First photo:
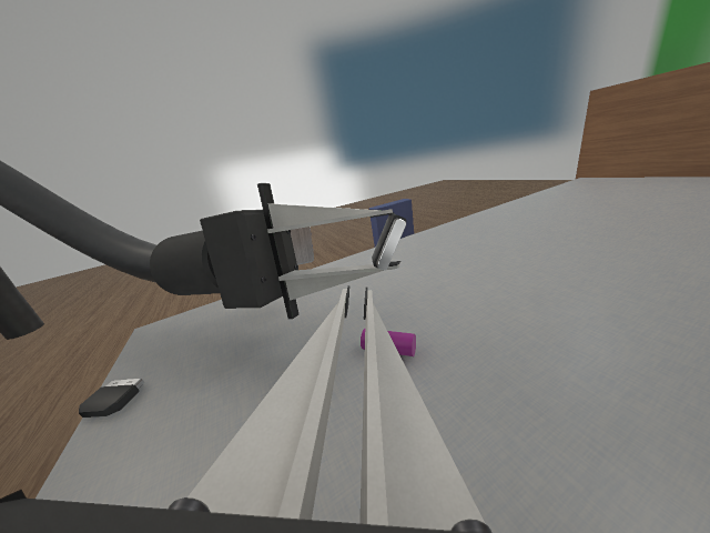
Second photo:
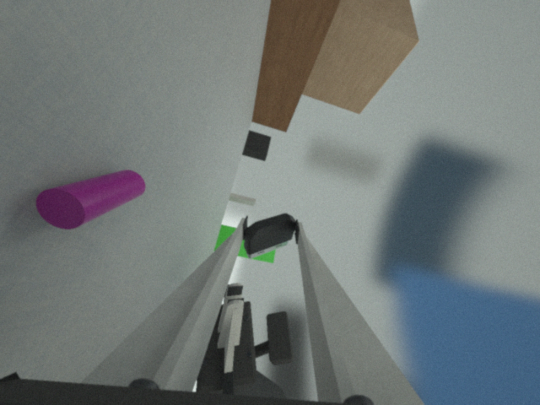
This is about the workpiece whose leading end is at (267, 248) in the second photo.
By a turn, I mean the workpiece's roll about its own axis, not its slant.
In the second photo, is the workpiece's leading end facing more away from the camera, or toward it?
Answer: away
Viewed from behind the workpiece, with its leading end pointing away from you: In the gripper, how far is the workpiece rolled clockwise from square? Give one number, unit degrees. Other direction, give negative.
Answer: -30.6
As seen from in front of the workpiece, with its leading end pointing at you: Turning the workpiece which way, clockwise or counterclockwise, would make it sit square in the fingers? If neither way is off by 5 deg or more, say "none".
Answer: counterclockwise
